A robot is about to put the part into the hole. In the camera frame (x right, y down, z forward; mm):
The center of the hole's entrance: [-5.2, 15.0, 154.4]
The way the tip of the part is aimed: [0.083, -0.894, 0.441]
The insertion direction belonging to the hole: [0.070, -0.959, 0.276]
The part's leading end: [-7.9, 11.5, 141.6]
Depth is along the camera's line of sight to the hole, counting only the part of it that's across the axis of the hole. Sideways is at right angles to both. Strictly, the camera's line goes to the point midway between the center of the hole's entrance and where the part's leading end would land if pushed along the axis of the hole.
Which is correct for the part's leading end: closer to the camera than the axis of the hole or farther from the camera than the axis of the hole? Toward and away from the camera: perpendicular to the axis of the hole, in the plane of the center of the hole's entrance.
closer
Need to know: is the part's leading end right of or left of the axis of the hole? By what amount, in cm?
left, 0.3 cm
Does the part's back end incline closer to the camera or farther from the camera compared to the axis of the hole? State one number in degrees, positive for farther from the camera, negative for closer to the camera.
-10.1
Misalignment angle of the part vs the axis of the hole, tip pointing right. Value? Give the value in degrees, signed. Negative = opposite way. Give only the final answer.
1.4
